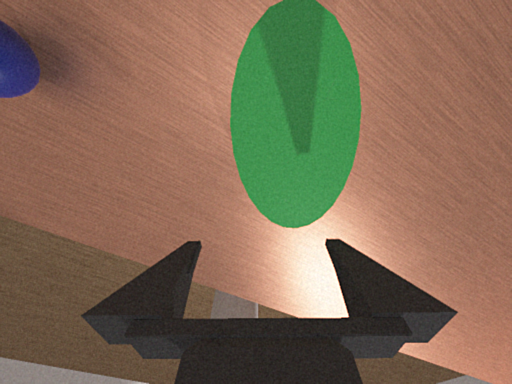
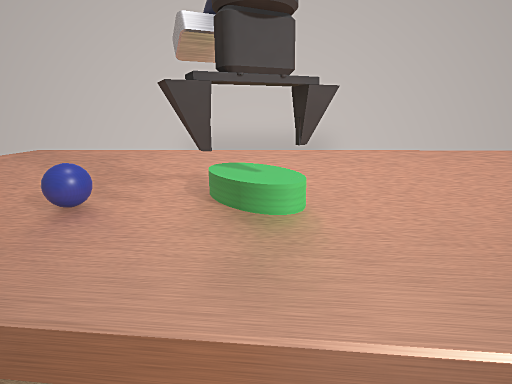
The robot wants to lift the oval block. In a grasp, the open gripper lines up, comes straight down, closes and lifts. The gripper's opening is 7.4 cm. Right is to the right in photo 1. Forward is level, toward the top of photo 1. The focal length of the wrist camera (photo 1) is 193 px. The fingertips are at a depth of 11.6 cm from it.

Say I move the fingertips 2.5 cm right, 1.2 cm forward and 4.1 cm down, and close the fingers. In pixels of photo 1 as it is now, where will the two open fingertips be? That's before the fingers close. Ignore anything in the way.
(245, 191) and (345, 189)

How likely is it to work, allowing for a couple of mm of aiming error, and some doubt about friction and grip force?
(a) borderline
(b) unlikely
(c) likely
c
